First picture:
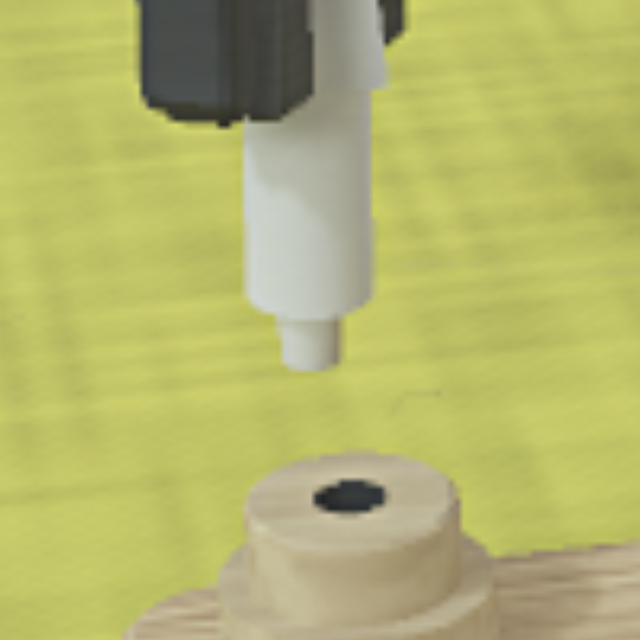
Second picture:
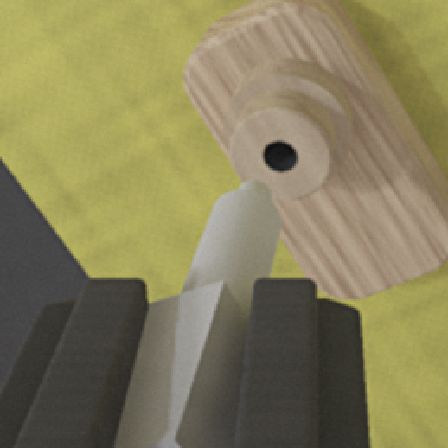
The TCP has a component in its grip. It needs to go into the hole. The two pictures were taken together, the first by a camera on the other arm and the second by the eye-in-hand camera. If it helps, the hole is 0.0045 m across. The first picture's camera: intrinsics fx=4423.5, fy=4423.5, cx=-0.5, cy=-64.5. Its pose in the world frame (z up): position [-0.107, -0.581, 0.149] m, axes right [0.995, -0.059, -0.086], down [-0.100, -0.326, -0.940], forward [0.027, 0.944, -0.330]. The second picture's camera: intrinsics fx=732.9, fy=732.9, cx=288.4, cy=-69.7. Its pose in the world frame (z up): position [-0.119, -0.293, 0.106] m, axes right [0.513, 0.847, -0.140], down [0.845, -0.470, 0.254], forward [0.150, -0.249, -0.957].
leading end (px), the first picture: (312, 357)
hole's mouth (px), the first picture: (350, 497)
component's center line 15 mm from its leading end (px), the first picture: (306, 137)
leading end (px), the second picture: (255, 193)
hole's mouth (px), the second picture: (280, 156)
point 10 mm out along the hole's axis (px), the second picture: (267, 203)
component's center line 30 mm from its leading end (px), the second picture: (177, 440)
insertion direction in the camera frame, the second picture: [0.14, -0.25, 0.96]
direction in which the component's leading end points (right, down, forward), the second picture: [0.16, -0.30, 0.94]
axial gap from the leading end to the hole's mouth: 10.1 mm
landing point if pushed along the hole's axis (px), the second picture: (269, 146)
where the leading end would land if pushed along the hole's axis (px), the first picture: (322, 503)
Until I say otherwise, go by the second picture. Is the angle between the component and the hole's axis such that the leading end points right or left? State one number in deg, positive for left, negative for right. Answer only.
-0.3
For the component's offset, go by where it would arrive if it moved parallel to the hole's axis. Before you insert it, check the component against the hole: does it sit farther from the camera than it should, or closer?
Closer
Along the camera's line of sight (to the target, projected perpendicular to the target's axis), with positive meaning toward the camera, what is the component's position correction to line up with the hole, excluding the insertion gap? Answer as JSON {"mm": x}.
{"mm": -1.0}
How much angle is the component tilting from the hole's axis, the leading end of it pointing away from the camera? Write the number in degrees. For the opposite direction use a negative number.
-3.1
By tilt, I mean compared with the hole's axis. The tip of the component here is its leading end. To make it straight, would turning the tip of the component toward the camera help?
No
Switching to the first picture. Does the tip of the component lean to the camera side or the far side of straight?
It leans to the far side, by 2.2°.
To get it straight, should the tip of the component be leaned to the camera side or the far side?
Lean it 2.2° to the camera side.
